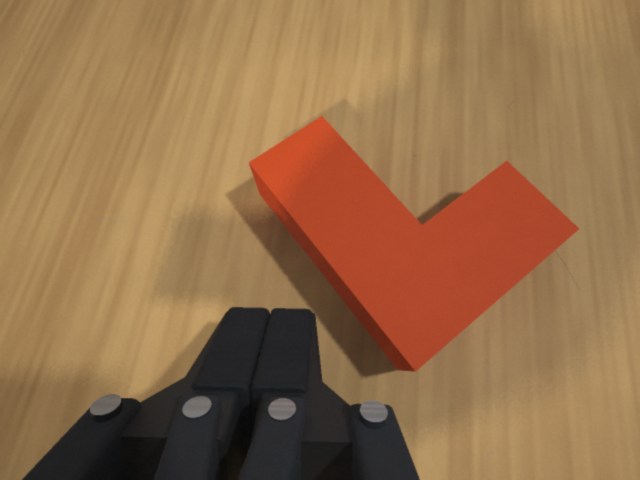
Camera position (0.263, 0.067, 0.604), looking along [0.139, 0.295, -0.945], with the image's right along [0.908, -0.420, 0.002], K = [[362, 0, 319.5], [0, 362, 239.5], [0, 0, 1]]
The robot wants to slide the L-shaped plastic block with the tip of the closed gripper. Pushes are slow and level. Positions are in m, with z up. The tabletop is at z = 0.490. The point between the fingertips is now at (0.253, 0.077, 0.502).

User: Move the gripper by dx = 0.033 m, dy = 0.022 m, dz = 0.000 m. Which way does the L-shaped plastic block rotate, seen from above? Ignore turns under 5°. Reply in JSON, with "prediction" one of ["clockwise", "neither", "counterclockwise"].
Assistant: {"prediction": "clockwise"}
